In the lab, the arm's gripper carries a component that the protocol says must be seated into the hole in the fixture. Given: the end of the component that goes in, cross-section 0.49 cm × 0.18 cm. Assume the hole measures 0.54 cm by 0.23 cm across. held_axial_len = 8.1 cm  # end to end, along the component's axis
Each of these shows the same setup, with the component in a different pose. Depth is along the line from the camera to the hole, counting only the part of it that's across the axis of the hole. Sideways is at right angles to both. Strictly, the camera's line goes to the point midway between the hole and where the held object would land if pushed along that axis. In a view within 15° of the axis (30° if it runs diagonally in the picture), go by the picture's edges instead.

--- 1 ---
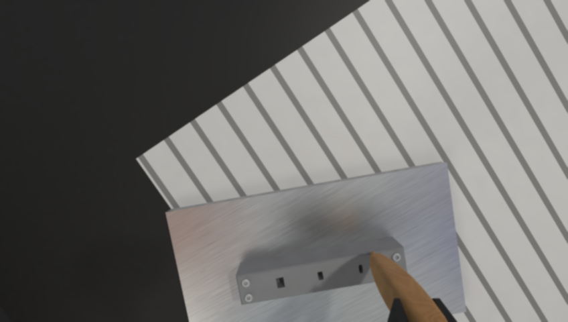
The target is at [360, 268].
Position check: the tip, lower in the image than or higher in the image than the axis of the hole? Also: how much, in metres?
higher, 0.0092 m
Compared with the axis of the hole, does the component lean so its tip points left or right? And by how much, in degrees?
0 degrees
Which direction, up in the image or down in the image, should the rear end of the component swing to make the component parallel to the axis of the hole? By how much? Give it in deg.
0 degrees

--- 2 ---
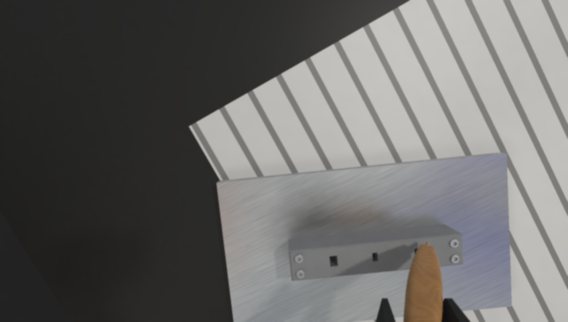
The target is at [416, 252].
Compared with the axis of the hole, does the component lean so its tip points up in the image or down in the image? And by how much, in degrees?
up, 25 degrees
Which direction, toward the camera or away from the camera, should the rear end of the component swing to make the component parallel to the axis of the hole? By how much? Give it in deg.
away, 17 degrees

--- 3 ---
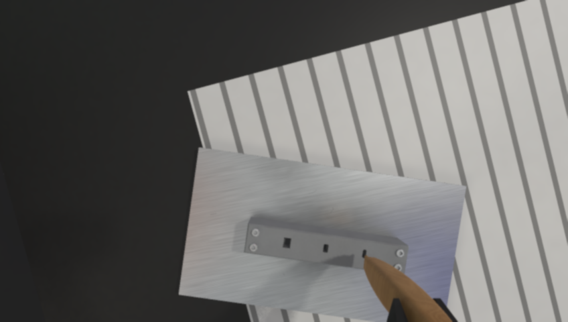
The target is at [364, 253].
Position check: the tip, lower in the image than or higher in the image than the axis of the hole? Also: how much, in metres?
higher, 0.0003 m
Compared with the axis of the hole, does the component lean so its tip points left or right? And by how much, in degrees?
left, 4 degrees
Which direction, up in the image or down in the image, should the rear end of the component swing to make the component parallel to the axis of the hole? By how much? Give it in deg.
0 degrees

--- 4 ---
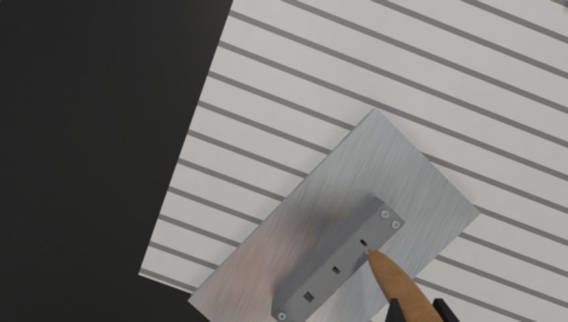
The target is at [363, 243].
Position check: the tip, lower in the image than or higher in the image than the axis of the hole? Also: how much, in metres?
lower, 0.0019 m
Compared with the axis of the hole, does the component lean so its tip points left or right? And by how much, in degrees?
left, 1 degree
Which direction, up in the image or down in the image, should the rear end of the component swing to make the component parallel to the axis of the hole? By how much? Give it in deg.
up, 2 degrees

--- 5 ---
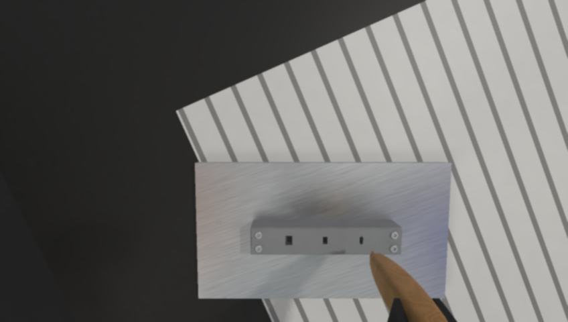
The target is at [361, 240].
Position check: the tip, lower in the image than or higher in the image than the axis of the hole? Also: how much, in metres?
0.0000 m
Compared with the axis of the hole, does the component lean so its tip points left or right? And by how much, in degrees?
0 degrees
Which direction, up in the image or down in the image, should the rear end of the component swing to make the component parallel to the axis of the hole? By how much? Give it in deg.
0 degrees

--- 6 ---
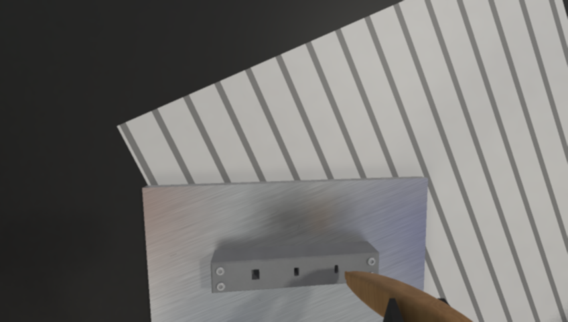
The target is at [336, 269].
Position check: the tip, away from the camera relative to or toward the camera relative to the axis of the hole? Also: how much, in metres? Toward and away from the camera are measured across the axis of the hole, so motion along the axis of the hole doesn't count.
away, 0.0018 m
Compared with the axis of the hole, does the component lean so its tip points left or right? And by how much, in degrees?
left, 16 degrees
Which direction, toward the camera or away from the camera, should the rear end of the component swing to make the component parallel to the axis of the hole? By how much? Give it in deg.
away, 6 degrees

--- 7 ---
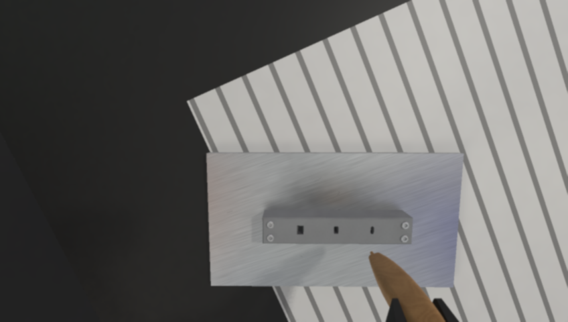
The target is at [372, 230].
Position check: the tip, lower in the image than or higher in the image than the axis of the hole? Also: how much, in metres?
lower, 0.0051 m
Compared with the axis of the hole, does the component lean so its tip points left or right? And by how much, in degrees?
left, 1 degree
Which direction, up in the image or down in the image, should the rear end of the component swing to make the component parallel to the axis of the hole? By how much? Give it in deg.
down, 2 degrees

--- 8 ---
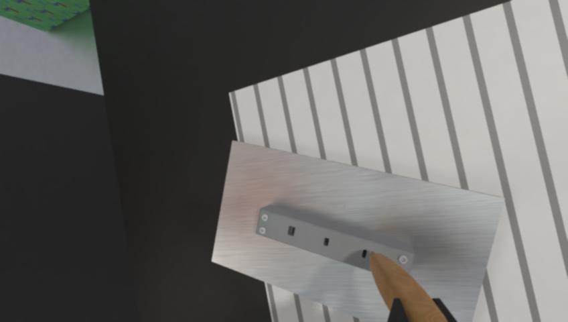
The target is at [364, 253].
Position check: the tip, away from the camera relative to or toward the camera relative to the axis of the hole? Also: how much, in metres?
toward, 0.0032 m
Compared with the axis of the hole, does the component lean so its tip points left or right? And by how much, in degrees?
left, 20 degrees
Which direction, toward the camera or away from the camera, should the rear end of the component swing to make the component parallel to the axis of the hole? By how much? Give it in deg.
0 degrees
